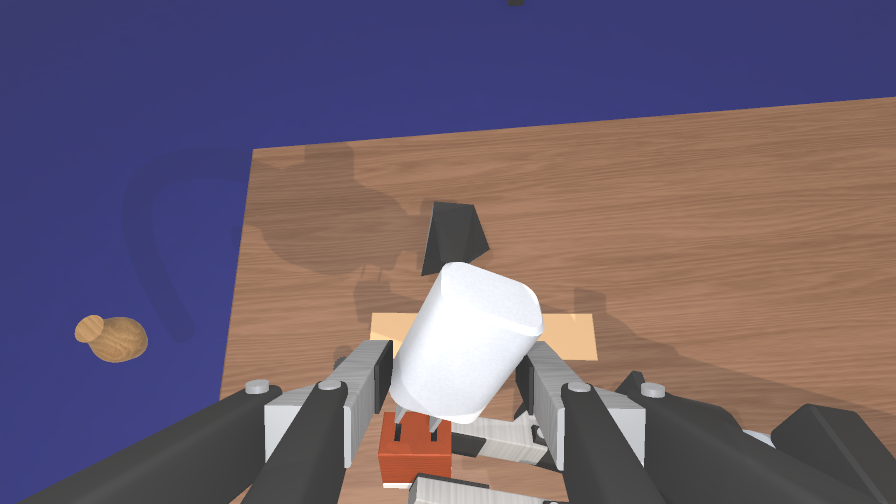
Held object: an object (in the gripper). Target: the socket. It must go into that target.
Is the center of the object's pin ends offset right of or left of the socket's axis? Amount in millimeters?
0.3 mm left

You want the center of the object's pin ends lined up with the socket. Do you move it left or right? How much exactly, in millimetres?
0.3 mm right

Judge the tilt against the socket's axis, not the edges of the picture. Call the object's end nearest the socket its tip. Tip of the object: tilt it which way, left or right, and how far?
23° to the right

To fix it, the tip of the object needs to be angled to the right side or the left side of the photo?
It needs to be angled to the right side.

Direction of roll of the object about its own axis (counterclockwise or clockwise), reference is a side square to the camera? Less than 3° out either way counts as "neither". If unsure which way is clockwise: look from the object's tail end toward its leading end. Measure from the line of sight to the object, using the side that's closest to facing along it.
counterclockwise

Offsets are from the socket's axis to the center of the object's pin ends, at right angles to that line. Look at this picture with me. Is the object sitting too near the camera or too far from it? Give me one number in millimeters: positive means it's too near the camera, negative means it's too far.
-1.8 mm

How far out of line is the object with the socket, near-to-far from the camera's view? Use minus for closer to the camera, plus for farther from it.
+1.8 mm
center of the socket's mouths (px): (416, 432)
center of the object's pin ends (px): (414, 420)
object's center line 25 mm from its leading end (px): (442, 376)
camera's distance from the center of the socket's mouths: 17.1 cm
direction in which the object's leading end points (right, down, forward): [-0.40, 0.75, 0.53]
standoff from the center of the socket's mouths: 4.7 mm
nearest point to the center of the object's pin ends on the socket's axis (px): (415, 424)
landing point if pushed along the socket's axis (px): (414, 427)
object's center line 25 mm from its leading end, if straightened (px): (410, 373)
